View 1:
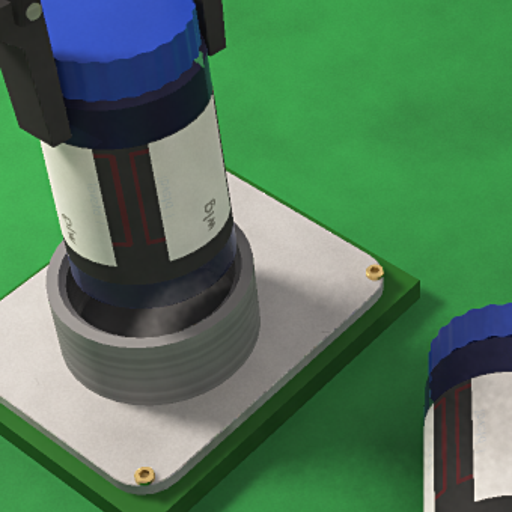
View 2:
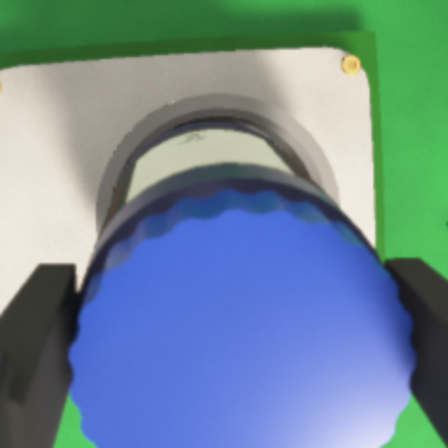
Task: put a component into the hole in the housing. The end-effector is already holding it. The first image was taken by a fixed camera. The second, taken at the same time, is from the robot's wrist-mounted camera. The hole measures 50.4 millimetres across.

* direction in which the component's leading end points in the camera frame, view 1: [0.03, 0.79, 0.62]
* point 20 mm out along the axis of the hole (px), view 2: (231, 231)
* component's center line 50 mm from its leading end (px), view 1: (128, 122)
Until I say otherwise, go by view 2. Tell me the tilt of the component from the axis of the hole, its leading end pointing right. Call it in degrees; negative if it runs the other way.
+3
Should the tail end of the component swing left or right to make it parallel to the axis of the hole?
right
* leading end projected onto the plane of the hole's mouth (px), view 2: (210, 219)
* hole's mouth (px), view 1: (150, 269)
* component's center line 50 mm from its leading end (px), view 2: (226, 290)
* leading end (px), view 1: (155, 258)
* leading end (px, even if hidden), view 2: (211, 221)
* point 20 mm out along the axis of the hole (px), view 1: (141, 222)
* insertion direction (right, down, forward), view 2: [-0.05, -0.12, 0.99]
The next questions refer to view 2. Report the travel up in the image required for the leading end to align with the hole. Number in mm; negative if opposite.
0
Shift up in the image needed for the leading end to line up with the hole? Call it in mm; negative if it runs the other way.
0
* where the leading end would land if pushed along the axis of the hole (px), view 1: (156, 264)
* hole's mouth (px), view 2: (220, 218)
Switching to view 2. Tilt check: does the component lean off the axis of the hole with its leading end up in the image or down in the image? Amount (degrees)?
up, 6 degrees
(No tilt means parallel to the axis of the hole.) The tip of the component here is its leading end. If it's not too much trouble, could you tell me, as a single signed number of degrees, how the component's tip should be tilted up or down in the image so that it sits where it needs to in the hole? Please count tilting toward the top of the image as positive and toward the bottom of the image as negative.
-6°
